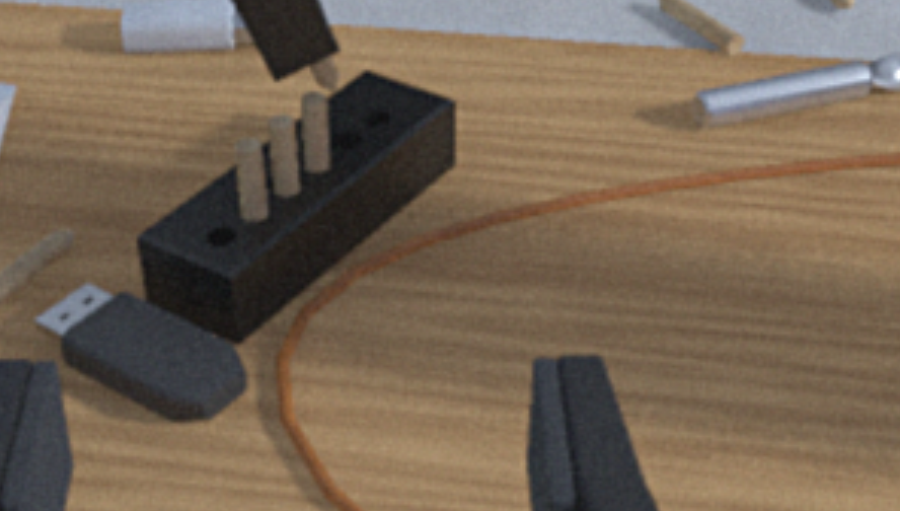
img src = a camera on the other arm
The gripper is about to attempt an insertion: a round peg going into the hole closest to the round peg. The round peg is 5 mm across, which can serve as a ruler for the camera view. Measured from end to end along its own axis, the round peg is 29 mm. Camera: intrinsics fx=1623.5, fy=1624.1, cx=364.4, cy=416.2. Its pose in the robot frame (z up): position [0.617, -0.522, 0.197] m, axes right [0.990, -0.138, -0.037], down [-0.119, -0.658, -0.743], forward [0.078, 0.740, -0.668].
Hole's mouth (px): (347, 140)
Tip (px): (334, 89)
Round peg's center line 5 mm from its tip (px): (324, 70)
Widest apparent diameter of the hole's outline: 31 px
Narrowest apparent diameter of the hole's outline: 17 px
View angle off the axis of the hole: 58°
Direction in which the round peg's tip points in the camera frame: [0.37, 0.63, 0.69]
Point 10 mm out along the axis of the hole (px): (344, 97)
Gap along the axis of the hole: 0.0102 m
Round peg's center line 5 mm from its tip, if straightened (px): (333, 67)
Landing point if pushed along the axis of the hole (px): (336, 133)
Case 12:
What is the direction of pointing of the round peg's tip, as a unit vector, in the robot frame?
[0.34, 0.05, -0.94]
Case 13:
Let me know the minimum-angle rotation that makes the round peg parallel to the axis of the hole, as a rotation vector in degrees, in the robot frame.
[-3, 20, 0]
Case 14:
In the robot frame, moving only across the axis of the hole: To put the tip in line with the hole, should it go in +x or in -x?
+x
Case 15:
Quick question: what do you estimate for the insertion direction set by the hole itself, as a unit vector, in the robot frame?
[0.00, 0.00, -1.00]
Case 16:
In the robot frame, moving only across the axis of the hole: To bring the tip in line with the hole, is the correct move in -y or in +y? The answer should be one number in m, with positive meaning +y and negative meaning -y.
-0.0030
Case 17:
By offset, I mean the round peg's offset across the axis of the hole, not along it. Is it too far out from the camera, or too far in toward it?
Too far out from the camera, 2.8 mm.
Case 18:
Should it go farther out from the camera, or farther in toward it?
Farther in toward the camera, 2.8 mm.
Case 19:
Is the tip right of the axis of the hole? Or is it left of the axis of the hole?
Left
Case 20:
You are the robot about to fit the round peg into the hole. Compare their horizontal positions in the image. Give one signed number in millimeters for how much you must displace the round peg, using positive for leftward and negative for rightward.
-2.1 mm
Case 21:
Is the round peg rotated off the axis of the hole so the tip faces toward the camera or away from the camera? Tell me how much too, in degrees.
Hard to tell from this view: somewhere between 13° toward and 21° away. A closer look or another angle would help.
